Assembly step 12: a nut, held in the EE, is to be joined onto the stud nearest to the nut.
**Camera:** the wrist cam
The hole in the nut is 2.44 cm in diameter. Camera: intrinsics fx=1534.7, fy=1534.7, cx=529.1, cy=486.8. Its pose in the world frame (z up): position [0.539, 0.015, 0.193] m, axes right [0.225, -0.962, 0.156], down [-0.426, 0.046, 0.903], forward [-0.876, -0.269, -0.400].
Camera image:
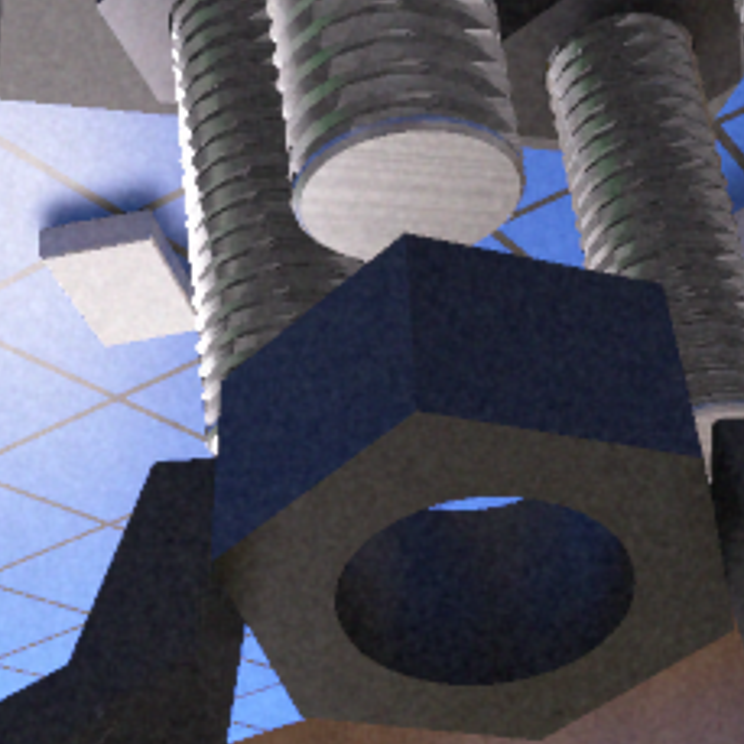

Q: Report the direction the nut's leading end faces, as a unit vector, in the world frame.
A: [-0.29, -0.12, -0.95]
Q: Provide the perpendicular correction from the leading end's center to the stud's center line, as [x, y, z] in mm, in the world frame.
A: [-3.4, 1.4, 0.0]
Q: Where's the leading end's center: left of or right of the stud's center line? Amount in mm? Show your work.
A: Leading end at (468, 419), stud at (411, 200)
Gap along the axis ≈ 26.1 mm
Pushed straight on, it lands at (431, 180)
Its miss has a component of 22.6 px right
Scale that way ≈ 10.27 px/mm
Offset = 22.6 / 10.27 = 2.2 mm
=> right, 2.2 mm
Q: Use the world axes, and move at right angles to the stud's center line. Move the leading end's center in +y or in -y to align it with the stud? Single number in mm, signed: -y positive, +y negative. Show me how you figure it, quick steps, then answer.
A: Move right ≈ -2.2 mm, along [0.25, -0.97, 0.00]
Move away from the camera ≈ 2.9 mm, along [-0.97, -0.25, 0.00]
y: -2.2 × -0.97 + 2.9 × -0.25 = 1.4 mm
=> -1.4
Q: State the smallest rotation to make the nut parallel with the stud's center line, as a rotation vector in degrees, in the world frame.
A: [7, -17, 0]
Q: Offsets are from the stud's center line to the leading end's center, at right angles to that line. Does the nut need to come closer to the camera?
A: No.
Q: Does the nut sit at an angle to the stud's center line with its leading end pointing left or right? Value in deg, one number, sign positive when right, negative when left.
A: +3
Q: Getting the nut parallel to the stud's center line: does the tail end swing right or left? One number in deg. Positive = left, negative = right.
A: -3
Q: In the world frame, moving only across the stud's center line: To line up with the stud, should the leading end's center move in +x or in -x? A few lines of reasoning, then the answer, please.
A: Move right ≈ -2.2 mm, along [0.25, -0.97, 0.00]
Move away from the camera ≈ 2.9 mm, along [-0.97, -0.25, 0.00]
x: -2.2 × 0.25 + 2.9 × -0.97 = -3.4 mm
=> -x
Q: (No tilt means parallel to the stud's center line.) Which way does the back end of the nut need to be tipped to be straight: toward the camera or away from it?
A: The back end needs to be tipped away from the camera.
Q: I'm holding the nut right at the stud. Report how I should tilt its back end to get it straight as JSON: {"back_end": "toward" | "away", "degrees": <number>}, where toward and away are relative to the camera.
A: {"back_end": "away", "degrees": 18}
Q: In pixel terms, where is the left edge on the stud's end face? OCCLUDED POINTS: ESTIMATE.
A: (301, 216)
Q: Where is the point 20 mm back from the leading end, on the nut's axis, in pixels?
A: (486, 594)
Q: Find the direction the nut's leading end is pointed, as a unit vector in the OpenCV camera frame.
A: [-0.10, -0.74, 0.67]
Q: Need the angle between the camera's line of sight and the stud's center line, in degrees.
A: 55°
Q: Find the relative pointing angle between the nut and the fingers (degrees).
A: 17°
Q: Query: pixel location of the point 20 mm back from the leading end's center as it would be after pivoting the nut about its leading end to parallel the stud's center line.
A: (501, 629)
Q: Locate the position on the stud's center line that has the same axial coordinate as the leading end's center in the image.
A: (446, 437)
